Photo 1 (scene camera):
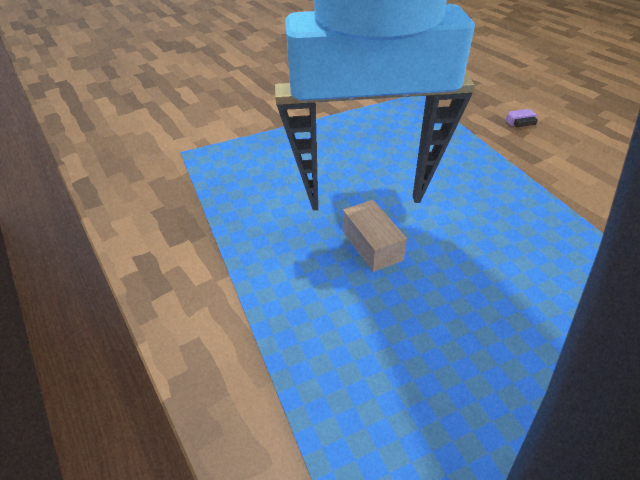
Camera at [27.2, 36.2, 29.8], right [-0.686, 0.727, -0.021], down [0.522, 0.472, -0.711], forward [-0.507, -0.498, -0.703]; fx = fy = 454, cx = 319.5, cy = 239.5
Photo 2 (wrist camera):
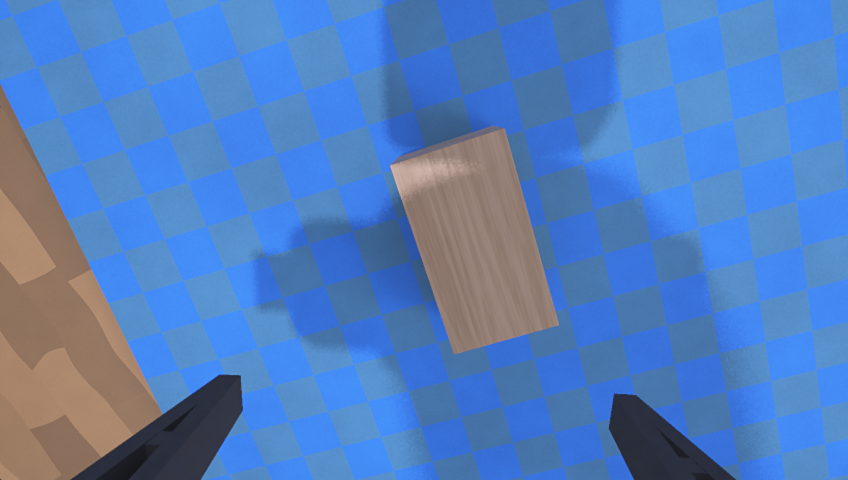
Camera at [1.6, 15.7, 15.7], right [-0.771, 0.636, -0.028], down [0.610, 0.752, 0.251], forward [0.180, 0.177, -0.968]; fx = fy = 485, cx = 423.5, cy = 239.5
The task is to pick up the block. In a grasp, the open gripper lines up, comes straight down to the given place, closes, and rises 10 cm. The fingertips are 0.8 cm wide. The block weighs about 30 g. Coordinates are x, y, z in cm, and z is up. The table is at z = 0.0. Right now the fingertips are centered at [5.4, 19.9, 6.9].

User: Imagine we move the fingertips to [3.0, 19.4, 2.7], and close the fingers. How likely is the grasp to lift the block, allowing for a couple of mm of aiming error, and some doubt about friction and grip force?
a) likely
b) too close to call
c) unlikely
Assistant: b

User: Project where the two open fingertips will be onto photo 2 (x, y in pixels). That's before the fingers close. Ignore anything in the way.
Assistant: [350, 249] and [620, 261]

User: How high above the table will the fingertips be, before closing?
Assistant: 2.7 cm
